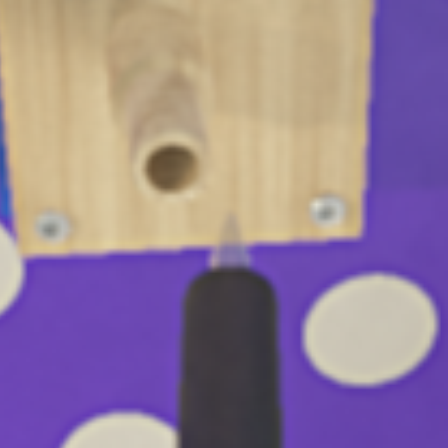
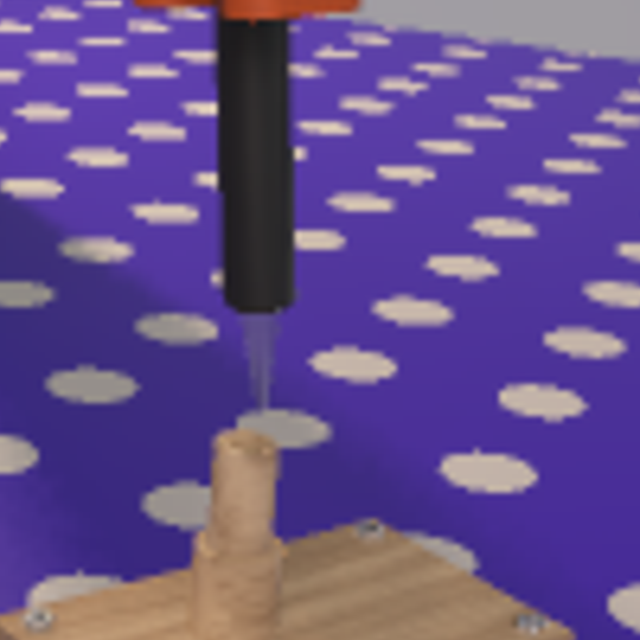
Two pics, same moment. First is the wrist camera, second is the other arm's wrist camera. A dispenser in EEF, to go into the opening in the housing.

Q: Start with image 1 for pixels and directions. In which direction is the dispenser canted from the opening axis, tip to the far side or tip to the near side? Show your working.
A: Tip at [230, 215]
30 mm back along its center line: [229, 373]
If it were straight, that would be at [259, 362]
The difference has a component of 6.9 px to the far side
At about 7.62 px/mm, that's 6.9 / 7.62 = 0.9 mm
Its rear end leans asin(0.9 / 30) = 2° that way, so its tip points to the near side
So: near side

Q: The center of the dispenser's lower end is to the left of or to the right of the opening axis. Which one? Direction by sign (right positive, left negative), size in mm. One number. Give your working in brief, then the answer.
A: Tip at [230, 215], opening at [172, 168]
Gap along the axis ≈ 7.6 mm
Pushed straight in, it lands at [224, 184]
Its miss has a component of 48.8 px right
Scale that way ≈ 8.08 px/mm
Offset = 48.8 / 8.08 = 6.0 mm
So: 6.0

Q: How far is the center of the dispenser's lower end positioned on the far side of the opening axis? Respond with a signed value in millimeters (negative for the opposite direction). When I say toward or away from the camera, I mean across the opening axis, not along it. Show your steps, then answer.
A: Image 1: tip at [230, 215], opening at [172, 168]
Image 2: tip at [262, 412], opening at [246, 441]
Let g be the gap along the axis, d the offset away from image 1's camera, and s the offset to the right in image 1
s ≈ 6.0 mm
In image 1 it looks 6.5 mm out along the axis: 0.49 g + 0.87 d - 0.03 s = 6.5
In image 2 it looks 4.5 mm out along the axis: 0.92 g - 0.28 d - 0.27 s = 4.5
Solving: g = 7.7 mm, d = 3.4 mm
So: 3.4

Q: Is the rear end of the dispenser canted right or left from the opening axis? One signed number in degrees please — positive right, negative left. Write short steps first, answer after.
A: Tip at [230, 215]
30 mm back along its center line: [229, 373]
If it were straight, that would be at [259, 362]
The difference has a component of 30.8 px left
At about 9.54 px/mm, that's 30.8 / 9.54 = 3.2 mm
Its rear end leans asin(3.2 / 30) = 6° that way, so its tip points right
So: -6
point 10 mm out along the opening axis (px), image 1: [178, 210]
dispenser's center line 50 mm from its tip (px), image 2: [253, 84]
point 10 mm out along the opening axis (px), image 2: [251, 381]
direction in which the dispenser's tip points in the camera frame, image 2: [0.03, 0.99, 0.15]
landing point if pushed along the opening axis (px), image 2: [258, 459]

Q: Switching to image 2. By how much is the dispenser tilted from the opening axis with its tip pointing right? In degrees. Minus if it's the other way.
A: 6

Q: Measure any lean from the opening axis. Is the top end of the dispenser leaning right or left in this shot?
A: Left.

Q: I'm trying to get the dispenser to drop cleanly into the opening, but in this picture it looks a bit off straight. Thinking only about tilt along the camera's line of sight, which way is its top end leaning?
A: Away from the camera
